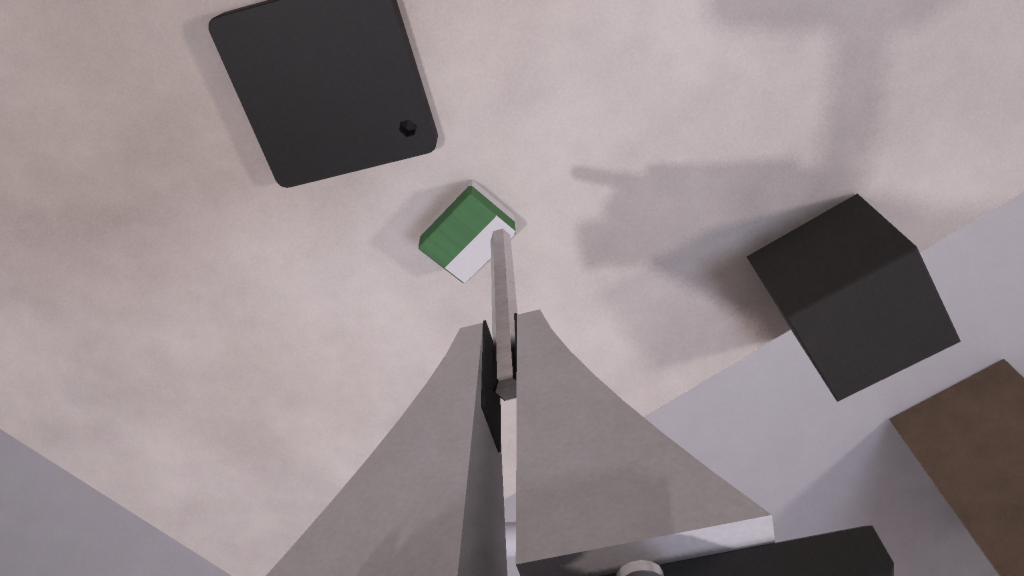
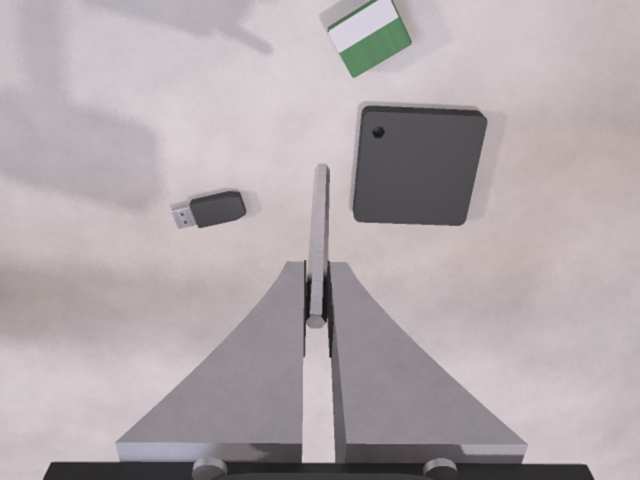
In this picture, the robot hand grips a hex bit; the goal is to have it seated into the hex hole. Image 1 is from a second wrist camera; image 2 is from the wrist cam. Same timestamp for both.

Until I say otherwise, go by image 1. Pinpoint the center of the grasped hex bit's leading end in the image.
(500, 237)

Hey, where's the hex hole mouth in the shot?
(407, 128)

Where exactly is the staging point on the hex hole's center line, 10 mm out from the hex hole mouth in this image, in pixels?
(404, 137)

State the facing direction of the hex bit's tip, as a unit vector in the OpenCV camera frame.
[-0.03, -0.41, 0.91]

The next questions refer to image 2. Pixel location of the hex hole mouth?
(378, 132)

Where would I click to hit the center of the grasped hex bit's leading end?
(322, 169)

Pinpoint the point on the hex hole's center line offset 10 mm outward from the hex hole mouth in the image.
(380, 139)

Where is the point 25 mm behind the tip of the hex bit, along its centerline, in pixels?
(320, 205)

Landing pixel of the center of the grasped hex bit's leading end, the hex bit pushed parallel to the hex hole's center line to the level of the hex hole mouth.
(318, 105)

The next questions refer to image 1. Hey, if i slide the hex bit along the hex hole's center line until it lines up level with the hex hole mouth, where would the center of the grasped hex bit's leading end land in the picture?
(499, 140)

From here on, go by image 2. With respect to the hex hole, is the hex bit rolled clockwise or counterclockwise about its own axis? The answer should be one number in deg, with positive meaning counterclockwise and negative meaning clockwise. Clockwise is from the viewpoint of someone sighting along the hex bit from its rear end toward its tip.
1

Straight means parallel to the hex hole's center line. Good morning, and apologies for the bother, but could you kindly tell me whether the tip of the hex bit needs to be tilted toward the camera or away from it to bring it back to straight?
Away

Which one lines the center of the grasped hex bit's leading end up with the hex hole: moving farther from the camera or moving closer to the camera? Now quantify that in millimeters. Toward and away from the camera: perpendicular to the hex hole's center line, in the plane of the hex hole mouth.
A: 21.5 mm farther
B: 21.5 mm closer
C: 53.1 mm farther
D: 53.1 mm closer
A

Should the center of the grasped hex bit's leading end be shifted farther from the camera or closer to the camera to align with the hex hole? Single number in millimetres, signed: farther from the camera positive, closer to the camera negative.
21.5
